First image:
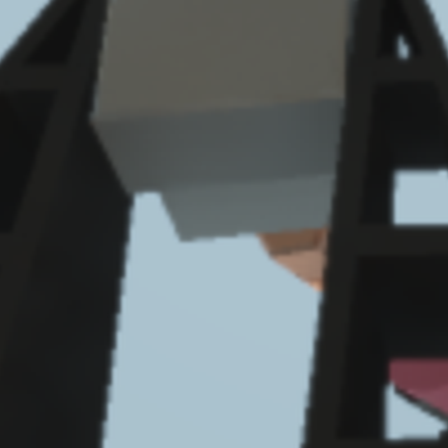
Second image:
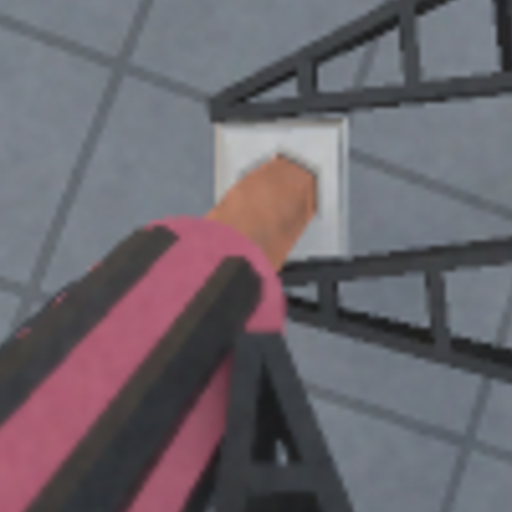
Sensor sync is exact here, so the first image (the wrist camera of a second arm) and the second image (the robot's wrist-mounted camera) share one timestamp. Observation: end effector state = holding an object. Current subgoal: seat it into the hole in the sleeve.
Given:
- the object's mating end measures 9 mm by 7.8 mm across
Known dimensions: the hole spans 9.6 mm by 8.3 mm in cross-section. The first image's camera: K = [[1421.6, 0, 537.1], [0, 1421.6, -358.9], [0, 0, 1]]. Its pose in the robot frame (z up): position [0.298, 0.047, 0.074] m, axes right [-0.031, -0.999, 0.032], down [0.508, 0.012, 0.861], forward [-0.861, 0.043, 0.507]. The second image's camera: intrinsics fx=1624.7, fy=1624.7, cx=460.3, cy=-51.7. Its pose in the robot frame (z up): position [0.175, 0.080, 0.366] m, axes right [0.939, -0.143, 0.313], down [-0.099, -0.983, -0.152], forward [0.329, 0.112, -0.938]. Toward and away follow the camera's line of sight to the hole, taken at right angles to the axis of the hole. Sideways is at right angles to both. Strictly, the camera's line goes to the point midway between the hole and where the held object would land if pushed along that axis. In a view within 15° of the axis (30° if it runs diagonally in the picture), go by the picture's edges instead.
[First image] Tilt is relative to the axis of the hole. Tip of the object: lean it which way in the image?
Right
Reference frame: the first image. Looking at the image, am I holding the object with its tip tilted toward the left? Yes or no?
Yes
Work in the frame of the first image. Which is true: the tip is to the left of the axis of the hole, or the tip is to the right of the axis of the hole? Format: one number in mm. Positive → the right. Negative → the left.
-0.1
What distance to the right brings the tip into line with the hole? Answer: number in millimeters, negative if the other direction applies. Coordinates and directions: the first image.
0.1
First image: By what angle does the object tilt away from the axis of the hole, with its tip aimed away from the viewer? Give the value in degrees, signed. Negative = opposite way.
-5.2
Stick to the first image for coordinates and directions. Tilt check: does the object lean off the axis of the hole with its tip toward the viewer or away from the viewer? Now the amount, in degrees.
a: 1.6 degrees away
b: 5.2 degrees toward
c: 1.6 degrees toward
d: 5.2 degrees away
b
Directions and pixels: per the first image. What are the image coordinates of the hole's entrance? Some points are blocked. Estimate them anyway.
(275, 158)
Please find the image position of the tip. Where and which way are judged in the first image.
(290, 207)
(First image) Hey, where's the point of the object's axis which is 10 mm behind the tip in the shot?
(326, 235)
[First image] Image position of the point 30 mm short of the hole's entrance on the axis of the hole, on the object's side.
(322, 300)
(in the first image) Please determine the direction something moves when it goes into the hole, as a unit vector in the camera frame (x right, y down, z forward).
[-0.03, -0.73, -0.68]
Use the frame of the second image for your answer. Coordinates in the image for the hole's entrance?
(281, 193)
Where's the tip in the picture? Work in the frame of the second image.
(280, 193)
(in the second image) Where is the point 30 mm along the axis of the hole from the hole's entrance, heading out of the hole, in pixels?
(277, 198)
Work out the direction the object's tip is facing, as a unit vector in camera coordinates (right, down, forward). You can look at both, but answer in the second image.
[0.06, -0.07, 1.00]
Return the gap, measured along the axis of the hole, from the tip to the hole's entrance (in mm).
9.4
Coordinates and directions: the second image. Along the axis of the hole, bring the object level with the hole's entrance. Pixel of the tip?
(281, 192)
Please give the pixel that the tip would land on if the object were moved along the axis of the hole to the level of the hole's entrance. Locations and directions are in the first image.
(274, 158)
